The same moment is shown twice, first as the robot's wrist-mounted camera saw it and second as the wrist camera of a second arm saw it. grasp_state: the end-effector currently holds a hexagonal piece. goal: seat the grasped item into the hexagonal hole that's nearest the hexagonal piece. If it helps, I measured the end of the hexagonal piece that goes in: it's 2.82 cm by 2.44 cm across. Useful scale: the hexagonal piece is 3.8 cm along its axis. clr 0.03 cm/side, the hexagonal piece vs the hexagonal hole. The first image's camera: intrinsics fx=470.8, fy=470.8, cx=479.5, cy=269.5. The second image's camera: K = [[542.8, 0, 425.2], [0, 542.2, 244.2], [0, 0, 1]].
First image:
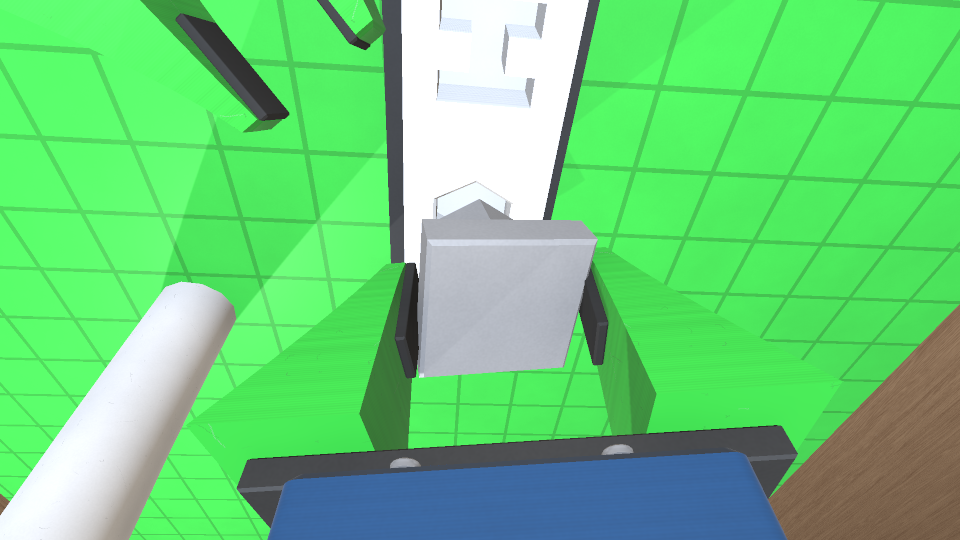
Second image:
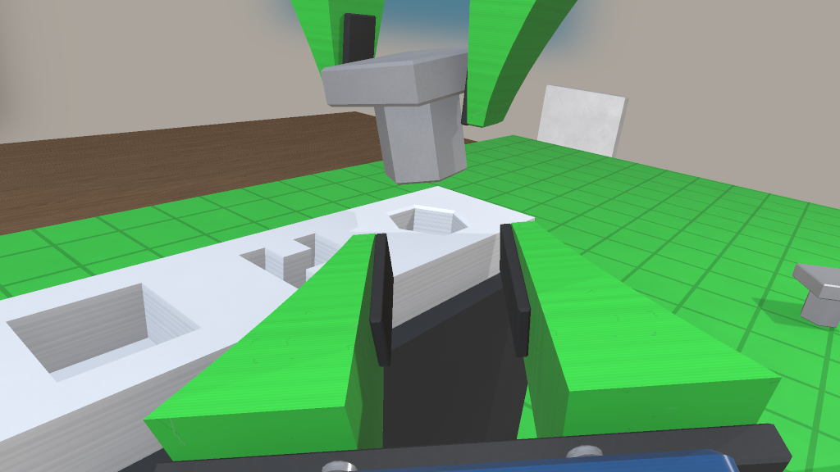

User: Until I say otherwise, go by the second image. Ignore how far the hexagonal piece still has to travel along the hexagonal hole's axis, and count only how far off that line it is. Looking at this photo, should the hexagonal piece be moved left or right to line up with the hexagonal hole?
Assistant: It should be moved right.

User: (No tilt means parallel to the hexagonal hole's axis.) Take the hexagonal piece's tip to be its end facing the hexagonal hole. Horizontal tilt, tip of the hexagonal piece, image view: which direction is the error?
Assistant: Right

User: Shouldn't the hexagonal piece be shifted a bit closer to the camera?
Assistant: No

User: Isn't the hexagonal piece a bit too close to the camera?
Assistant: Yes
